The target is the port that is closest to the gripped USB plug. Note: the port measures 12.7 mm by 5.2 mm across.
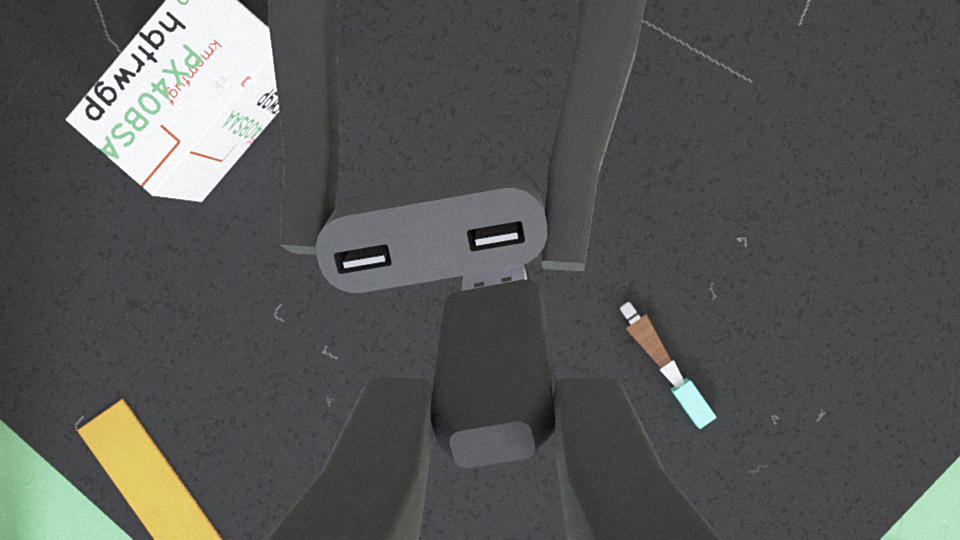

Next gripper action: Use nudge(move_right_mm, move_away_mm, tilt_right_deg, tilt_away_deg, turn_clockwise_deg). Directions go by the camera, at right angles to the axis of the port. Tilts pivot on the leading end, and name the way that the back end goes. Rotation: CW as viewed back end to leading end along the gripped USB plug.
nudge(0.2, 0.1, 1, -6, 2)
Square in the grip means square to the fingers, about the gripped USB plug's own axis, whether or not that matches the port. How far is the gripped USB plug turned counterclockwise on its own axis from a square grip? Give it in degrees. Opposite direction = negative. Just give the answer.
+12.0
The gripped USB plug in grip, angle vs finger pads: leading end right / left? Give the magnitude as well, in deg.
0.7 degrees right
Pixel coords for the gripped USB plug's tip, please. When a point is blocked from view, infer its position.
(495, 279)
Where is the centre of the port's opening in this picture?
(495, 236)
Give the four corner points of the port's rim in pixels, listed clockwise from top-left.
(466, 230), (521, 220), (525, 242), (470, 252)
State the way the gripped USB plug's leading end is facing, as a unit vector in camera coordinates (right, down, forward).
[0.02, -0.42, 0.91]
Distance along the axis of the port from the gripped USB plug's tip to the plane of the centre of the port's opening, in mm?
29.2 mm
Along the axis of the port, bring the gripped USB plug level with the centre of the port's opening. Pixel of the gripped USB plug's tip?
(495, 236)
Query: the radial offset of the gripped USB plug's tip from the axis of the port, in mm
0.2
